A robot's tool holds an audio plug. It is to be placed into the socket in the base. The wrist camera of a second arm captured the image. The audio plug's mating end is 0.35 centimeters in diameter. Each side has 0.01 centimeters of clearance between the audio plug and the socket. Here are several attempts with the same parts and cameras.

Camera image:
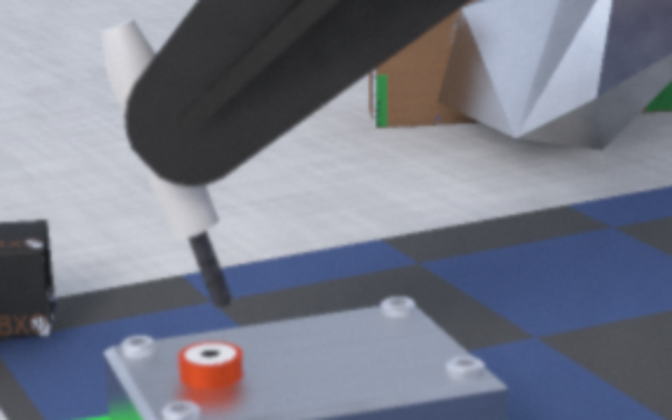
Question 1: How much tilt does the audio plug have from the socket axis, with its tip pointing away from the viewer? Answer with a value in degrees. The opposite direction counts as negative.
-6
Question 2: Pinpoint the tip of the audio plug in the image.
(224, 305)

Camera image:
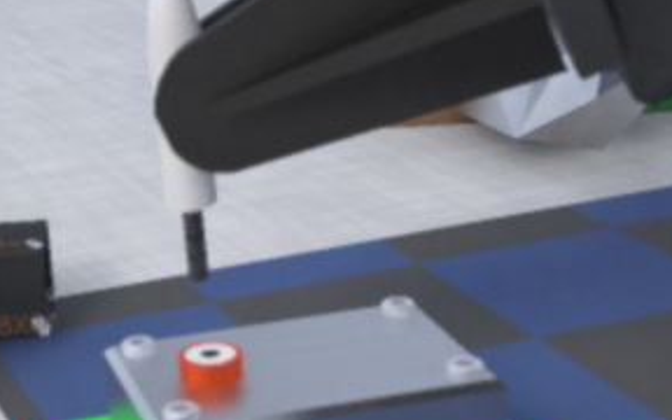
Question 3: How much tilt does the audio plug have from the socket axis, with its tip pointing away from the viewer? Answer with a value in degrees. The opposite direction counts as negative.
5
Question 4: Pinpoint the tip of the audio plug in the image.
(199, 279)

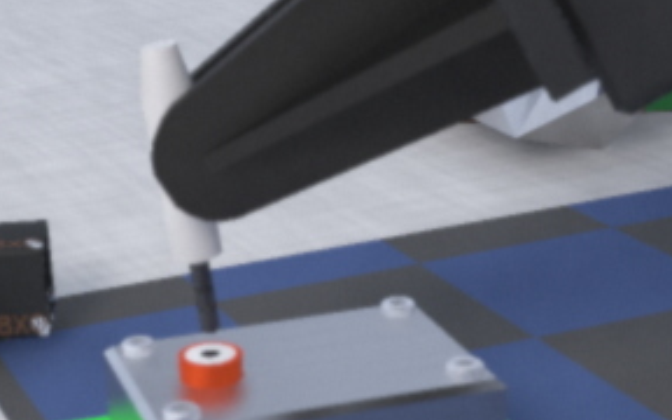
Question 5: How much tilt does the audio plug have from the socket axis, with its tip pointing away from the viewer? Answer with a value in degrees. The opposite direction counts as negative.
0
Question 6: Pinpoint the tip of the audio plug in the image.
(211, 331)

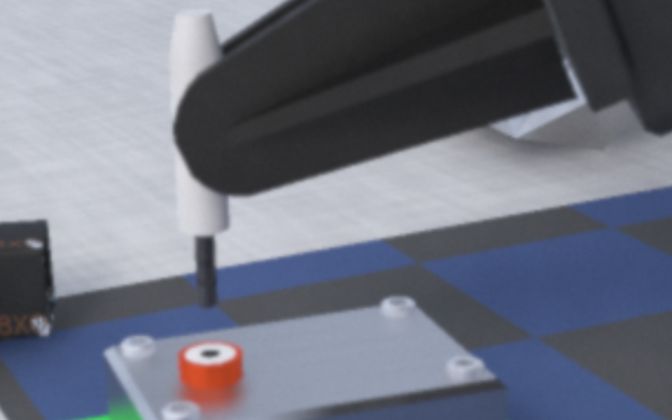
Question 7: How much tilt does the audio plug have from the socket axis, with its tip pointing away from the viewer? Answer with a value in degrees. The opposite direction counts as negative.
0
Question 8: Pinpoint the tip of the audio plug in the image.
(208, 306)

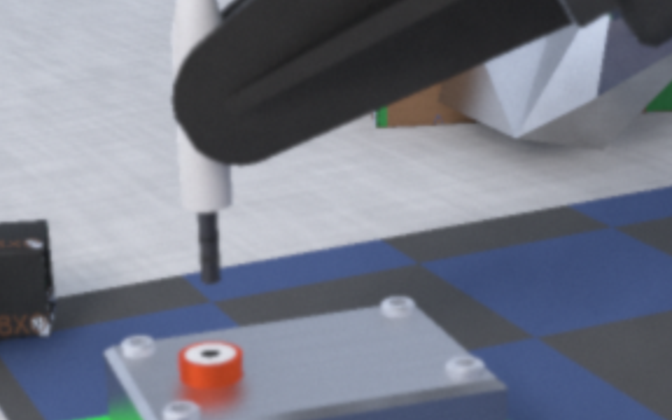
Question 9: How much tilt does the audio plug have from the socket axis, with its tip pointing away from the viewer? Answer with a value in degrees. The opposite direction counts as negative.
1
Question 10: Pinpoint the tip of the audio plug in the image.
(211, 282)

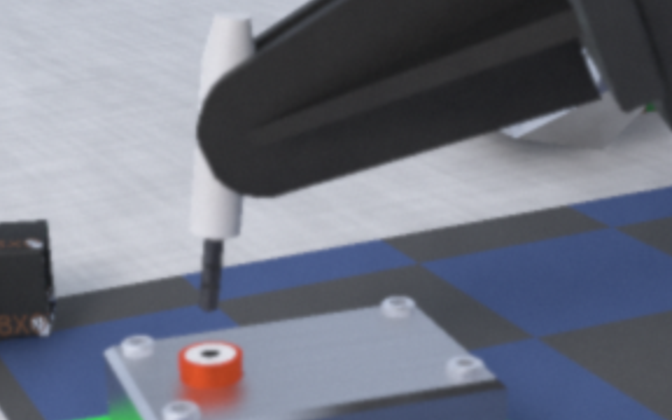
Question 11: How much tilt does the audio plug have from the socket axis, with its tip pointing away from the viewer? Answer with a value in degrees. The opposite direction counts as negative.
0
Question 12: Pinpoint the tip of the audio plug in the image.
(208, 309)

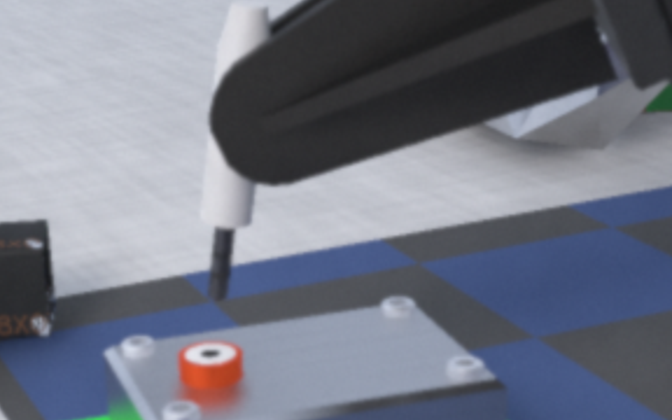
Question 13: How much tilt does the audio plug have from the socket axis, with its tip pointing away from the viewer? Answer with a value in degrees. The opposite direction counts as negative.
1
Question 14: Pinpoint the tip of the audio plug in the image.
(217, 298)

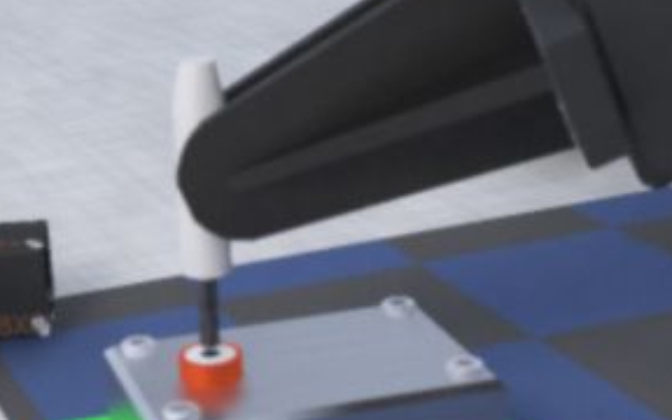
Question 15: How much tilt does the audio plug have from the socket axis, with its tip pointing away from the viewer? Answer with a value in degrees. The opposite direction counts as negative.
0
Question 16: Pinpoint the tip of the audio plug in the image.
(210, 346)
